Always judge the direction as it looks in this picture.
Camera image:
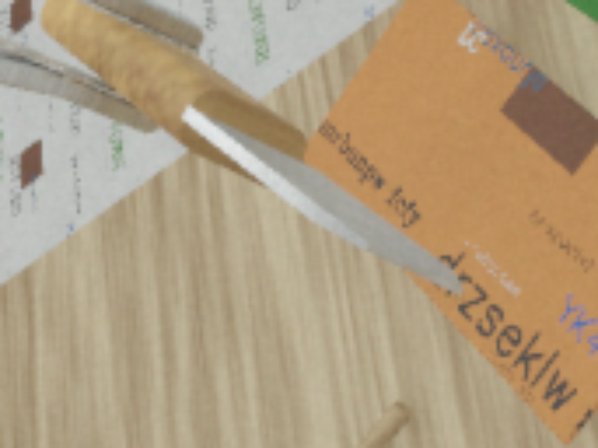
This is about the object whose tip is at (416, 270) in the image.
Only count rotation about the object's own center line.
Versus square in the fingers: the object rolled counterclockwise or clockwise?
Clockwise
